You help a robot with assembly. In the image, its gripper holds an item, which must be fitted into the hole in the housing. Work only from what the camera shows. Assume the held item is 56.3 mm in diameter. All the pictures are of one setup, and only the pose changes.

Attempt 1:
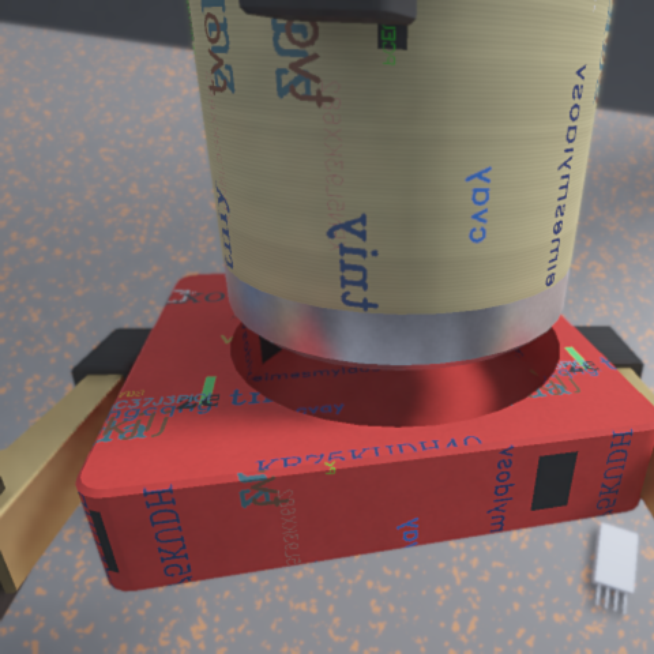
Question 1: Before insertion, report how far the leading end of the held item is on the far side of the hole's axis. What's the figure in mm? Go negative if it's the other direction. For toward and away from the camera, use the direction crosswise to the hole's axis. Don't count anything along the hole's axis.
+0.7

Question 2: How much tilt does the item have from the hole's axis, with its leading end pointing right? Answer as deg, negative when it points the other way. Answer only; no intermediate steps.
0
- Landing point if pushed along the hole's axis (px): (399, 328)
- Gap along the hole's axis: 6.9 mm

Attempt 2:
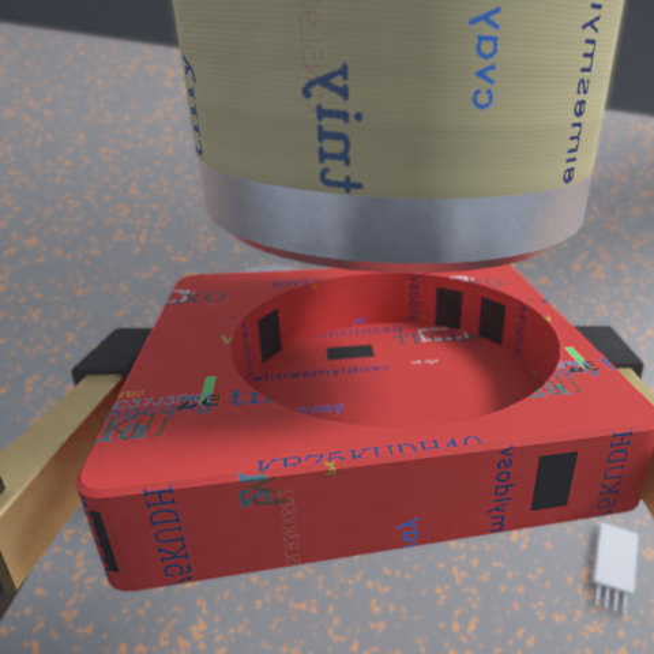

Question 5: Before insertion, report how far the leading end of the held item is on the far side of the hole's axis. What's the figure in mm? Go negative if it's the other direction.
-2.9

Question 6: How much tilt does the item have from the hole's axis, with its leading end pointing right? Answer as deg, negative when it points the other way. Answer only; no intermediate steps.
-1
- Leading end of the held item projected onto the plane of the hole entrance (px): (397, 337)
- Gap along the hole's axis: 22.6 mm

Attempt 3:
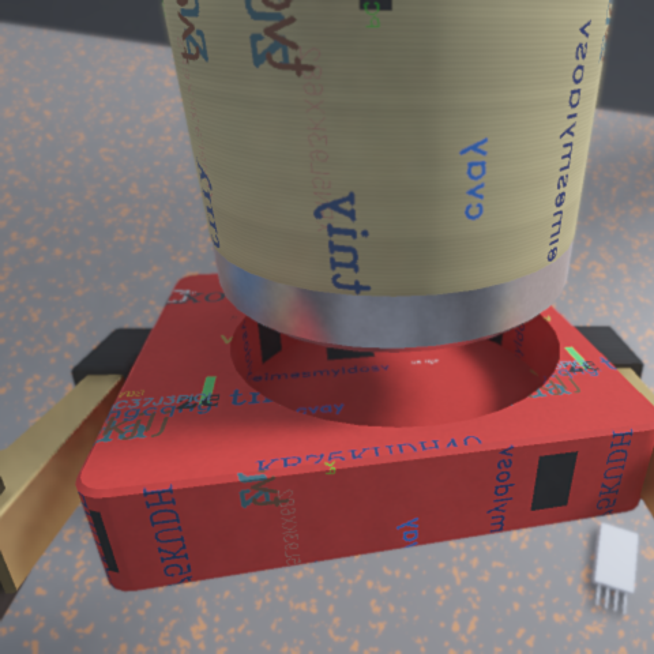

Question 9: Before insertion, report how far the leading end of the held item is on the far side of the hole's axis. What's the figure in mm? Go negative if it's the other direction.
-0.5

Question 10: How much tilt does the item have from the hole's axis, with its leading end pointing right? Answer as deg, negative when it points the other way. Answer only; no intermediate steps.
+1
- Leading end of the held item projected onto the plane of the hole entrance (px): (396, 331)
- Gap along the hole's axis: 12.2 mm

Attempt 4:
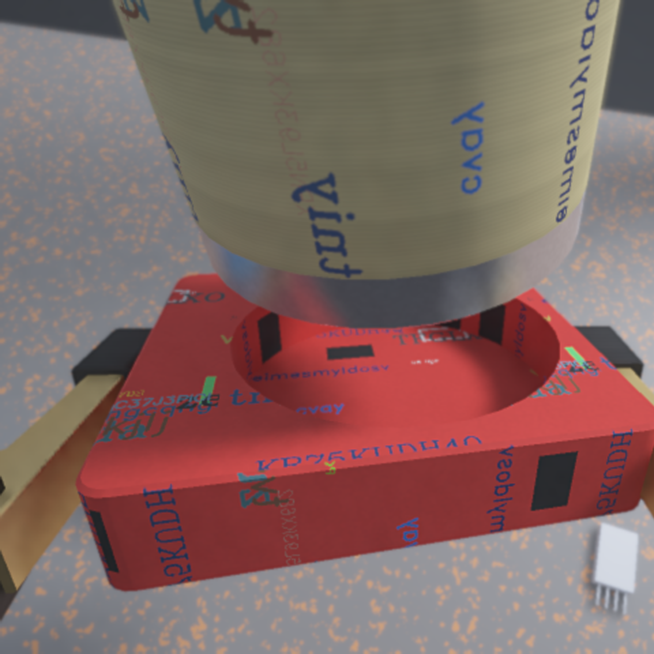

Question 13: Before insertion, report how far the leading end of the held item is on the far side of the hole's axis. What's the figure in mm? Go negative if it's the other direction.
-3.3

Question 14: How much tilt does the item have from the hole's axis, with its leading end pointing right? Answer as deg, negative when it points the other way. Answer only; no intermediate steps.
+5
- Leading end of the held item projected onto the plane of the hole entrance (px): (394, 338)
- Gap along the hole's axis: 21.4 mm

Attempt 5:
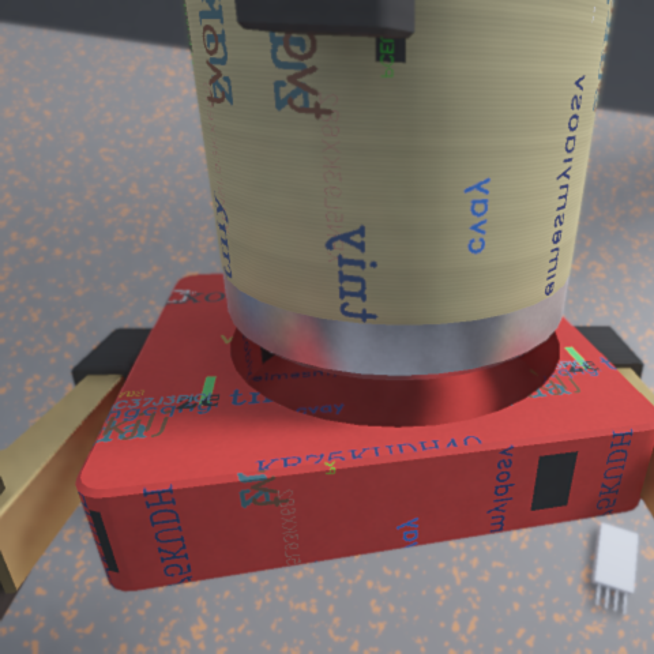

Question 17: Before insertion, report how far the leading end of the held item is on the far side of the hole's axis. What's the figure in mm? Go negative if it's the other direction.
0.0

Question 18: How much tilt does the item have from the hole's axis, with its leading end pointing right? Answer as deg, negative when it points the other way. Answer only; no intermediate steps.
0
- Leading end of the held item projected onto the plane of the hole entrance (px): (399, 329)
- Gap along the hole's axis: 5.7 mm

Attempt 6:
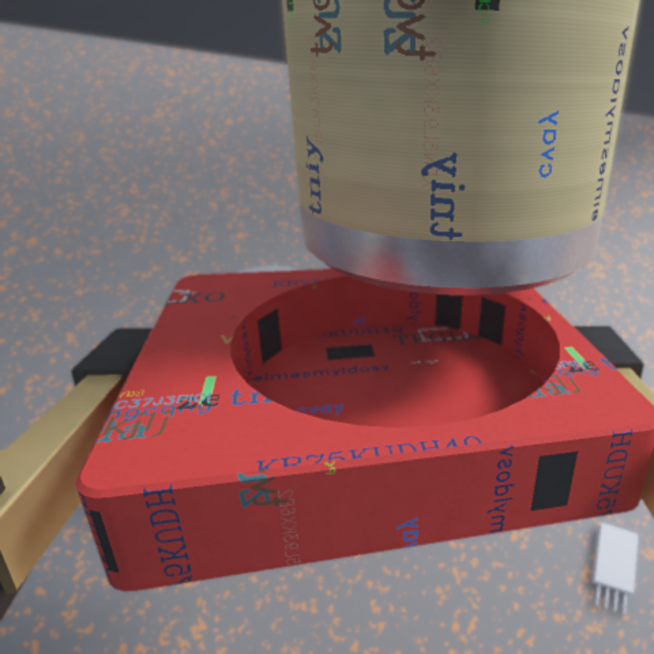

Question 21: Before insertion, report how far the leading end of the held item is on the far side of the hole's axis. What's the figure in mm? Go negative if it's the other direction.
+15.8

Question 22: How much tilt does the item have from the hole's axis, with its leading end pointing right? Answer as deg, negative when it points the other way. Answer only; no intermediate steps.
+1
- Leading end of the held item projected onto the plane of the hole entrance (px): (446, 296)
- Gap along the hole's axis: 11.7 mm

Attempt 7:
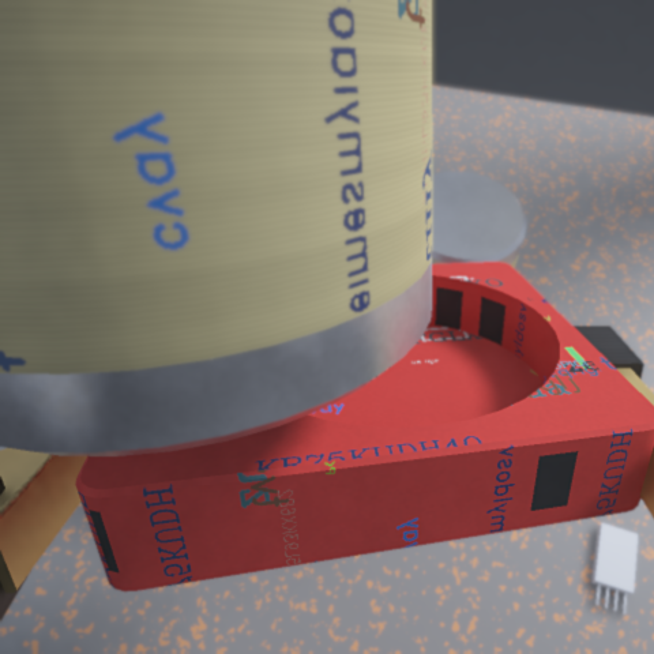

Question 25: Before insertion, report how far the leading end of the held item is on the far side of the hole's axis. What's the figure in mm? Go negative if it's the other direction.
-20.1

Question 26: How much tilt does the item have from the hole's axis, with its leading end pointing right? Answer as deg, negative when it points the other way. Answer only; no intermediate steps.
+2
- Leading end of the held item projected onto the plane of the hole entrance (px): (225, 407)
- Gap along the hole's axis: 13.0 mm

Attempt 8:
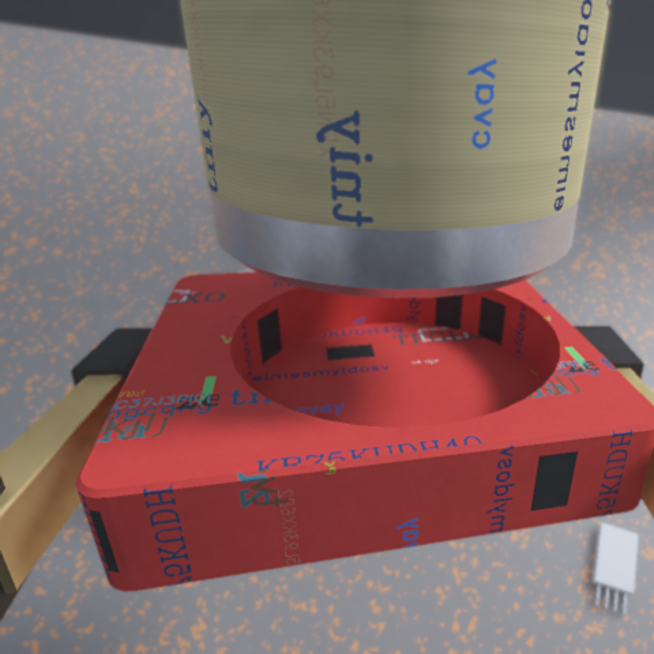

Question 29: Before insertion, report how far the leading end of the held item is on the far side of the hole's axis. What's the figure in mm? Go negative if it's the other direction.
+0.1

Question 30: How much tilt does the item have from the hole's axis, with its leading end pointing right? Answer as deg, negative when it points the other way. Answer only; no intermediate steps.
0
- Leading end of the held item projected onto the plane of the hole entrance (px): (397, 329)
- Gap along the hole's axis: 17.6 mm
